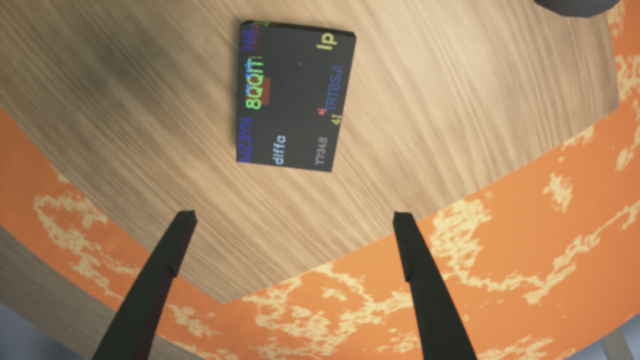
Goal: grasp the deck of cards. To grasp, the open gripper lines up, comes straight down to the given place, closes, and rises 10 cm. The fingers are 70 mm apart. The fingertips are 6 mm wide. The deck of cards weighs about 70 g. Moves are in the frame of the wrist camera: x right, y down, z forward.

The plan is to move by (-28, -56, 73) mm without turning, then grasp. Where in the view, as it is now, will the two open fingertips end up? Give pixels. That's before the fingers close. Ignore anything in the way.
(199, 107) and (315, 104)

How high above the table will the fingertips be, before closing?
12 mm

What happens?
A finger hits the deck of cards on the way in.

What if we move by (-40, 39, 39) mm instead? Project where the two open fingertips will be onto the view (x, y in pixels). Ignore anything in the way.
(157, 280) and (290, 289)

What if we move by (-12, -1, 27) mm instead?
(193, 206) and (351, 208)

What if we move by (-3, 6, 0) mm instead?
(188, 232) and (383, 234)

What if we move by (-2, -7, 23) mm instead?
(209, 194) and (375, 195)
